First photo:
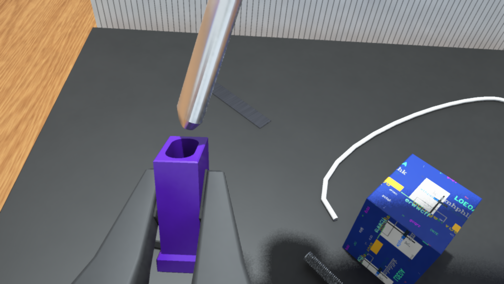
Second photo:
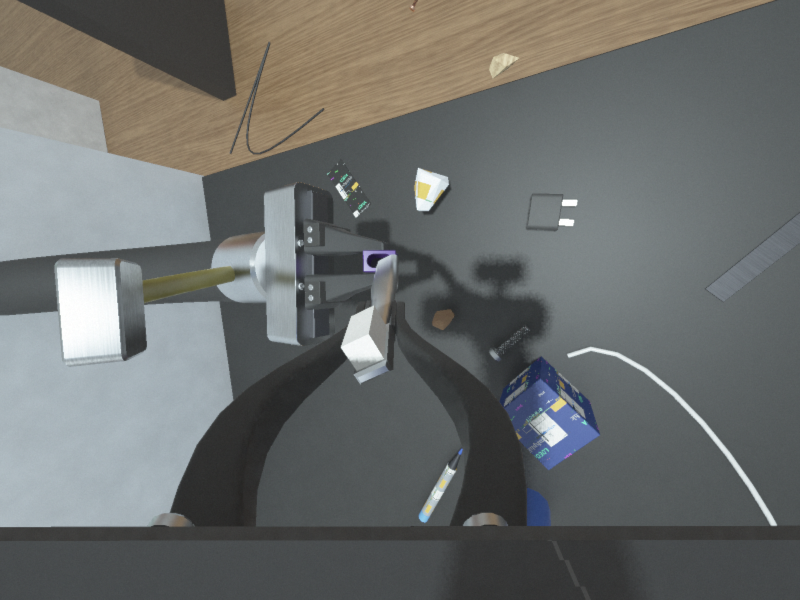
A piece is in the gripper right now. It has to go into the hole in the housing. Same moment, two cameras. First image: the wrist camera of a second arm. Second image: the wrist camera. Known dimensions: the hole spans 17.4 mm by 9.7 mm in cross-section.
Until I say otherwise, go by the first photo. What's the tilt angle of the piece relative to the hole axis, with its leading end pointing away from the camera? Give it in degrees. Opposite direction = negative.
5

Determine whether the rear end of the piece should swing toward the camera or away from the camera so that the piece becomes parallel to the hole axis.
Away

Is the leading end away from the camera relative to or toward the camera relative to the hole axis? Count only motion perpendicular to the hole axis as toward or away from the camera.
Away

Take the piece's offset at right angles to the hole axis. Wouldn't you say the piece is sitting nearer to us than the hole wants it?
No

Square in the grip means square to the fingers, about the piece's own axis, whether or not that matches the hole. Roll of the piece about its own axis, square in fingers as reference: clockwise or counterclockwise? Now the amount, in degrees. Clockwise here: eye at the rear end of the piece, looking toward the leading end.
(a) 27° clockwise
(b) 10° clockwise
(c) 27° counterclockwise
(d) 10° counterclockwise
c

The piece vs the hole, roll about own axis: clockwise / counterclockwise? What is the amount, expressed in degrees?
Counterclockwise, 27°

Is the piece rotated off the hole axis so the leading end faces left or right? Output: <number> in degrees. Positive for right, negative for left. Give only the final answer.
-18

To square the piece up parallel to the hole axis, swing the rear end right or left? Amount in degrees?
Left, 18°

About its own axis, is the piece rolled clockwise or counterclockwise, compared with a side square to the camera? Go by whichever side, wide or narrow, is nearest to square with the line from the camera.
Counterclockwise
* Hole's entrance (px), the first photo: [182, 147]
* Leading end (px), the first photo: [186, 124]
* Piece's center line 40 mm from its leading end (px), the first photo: [221, 10]
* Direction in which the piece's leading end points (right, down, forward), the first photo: [-0.34, 0.86, 0.38]
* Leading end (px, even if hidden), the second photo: [388, 260]
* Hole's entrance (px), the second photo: [379, 260]
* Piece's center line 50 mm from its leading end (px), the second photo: [384, 285]
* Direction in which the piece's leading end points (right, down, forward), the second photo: [0.00, -0.37, 0.93]
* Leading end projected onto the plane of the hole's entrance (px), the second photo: [388, 261]
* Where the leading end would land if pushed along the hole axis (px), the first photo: [187, 141]
